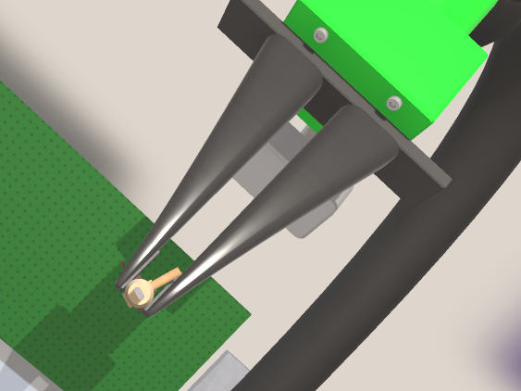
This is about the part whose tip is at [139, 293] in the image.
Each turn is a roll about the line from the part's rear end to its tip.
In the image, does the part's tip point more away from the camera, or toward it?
Toward
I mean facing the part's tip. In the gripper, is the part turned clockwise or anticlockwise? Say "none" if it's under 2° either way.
Clockwise
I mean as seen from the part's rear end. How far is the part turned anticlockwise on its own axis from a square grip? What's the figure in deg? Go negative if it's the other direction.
17
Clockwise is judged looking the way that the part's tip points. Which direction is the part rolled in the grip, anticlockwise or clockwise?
Anticlockwise
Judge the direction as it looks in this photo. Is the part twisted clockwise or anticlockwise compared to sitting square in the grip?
Clockwise
